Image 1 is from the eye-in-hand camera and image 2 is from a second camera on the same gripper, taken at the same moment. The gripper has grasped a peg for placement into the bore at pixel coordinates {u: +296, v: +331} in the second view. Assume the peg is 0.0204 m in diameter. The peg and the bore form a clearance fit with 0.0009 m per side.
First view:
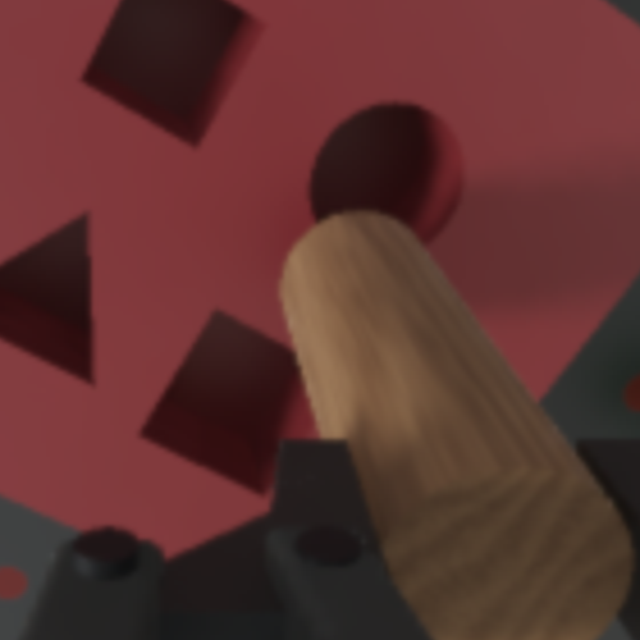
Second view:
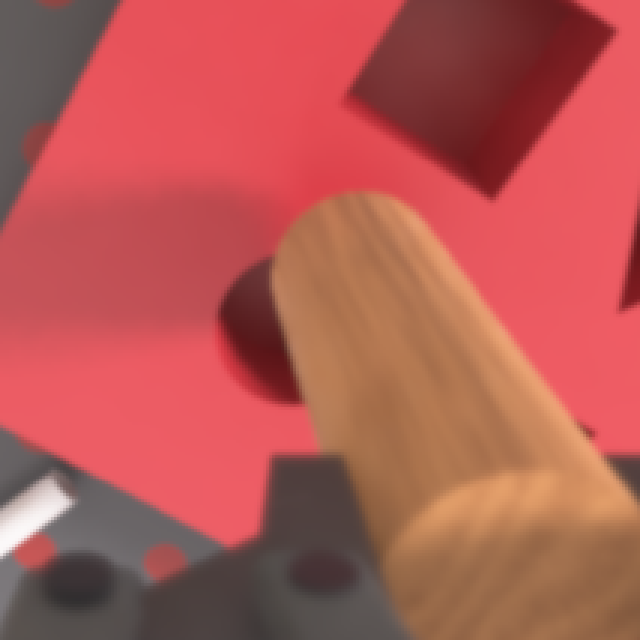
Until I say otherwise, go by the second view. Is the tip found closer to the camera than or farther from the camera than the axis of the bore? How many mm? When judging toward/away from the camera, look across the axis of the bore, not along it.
Closer, 9.2 mm

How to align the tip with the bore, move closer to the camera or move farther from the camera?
Farther

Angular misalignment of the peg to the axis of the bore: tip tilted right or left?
Left

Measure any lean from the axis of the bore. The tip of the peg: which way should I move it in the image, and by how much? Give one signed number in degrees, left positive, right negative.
-3°

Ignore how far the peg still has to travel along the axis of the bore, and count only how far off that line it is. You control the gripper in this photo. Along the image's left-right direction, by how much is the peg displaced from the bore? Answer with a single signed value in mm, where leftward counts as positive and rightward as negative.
-8.8 mm
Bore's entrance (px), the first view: [386, 184]
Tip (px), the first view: [354, 285]
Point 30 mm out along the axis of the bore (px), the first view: [446, 243]
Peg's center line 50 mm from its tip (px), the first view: [433, 445]
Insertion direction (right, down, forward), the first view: [-0.06, -0.48, 0.87]
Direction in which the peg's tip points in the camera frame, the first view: [0.00, -0.49, 0.87]
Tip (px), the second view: [354, 274]
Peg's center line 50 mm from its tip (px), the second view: [441, 450]
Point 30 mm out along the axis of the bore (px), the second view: [311, 422]
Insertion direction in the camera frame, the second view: [0.06, -0.49, 0.87]
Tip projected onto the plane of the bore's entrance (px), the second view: [346, 250]
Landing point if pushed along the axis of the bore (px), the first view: [340, 263]

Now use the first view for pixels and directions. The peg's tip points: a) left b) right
b

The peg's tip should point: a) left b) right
a
